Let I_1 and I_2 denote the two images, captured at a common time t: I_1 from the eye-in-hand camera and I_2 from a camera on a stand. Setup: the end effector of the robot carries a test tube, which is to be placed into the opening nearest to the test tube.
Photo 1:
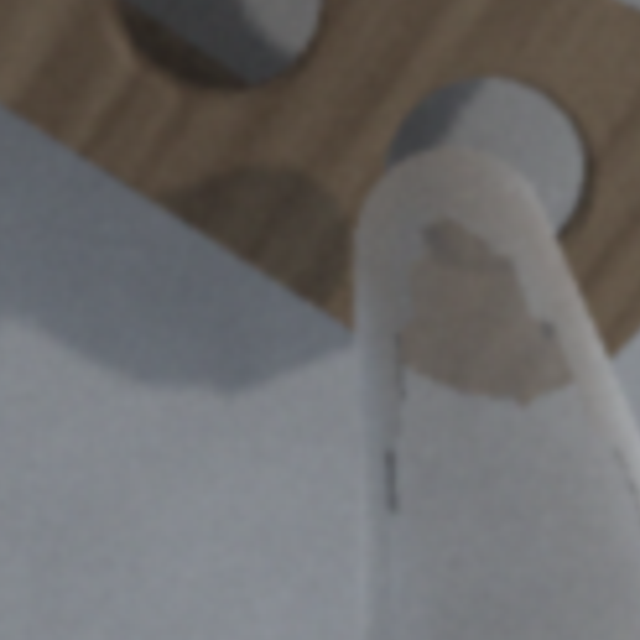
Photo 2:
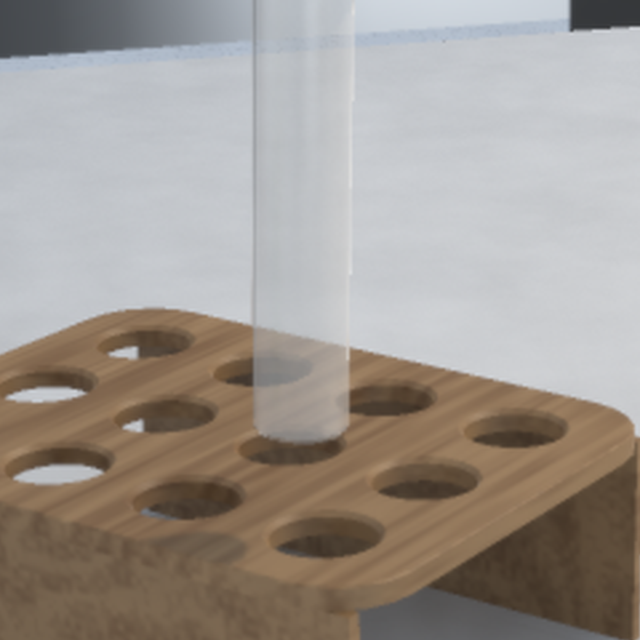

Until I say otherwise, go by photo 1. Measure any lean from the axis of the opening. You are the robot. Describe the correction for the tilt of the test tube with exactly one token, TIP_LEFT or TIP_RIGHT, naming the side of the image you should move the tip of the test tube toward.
TIP_RIGHT
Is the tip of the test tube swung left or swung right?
It's swung left.
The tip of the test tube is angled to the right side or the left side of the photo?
It is angled to the left side.
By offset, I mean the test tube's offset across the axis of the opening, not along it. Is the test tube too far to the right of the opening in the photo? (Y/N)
N
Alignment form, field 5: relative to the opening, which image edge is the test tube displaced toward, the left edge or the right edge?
Left edge
